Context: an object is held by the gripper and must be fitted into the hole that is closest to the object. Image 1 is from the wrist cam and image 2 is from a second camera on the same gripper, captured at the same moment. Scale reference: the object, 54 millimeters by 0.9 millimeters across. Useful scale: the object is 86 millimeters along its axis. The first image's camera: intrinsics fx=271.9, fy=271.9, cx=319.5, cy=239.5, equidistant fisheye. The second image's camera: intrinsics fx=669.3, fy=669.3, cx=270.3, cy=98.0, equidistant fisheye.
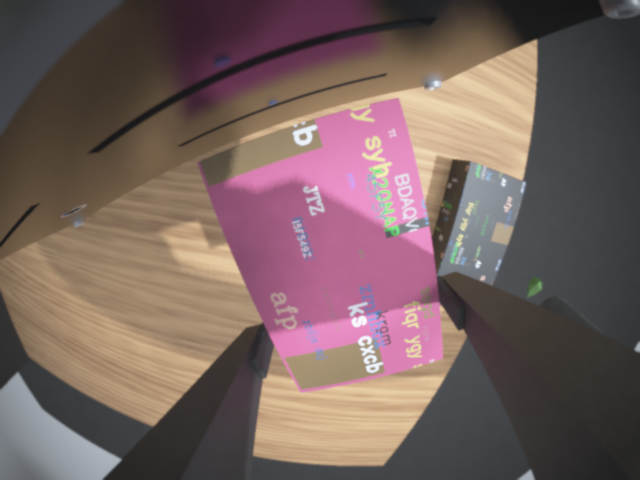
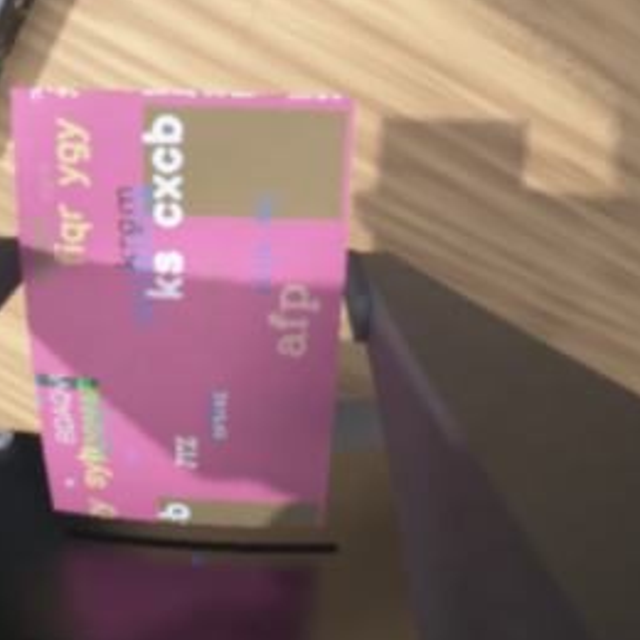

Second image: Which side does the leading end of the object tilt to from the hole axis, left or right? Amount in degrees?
0°
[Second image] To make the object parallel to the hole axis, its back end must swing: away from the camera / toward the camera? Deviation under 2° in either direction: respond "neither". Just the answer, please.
neither
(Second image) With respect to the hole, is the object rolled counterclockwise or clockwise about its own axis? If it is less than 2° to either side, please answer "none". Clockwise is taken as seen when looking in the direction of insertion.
none
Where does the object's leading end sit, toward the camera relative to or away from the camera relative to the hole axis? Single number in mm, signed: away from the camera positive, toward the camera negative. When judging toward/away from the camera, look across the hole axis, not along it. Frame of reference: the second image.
1
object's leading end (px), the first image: (293, 125)
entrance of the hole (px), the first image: (275, 105)
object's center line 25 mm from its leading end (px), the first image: (323, 219)
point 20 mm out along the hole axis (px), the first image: (300, 181)
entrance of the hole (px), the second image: (199, 545)
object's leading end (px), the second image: (186, 522)
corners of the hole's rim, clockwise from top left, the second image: (66, 526), (337, 542), (338, 553), (62, 537)
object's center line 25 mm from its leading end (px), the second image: (181, 427)
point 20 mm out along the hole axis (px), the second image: (196, 476)
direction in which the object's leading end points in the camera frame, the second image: [-0.03, 0.99, 0.14]
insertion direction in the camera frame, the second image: [-0.03, 0.99, 0.14]
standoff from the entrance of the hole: 6 mm
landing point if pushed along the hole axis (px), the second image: (187, 542)
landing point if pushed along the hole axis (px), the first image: (285, 102)
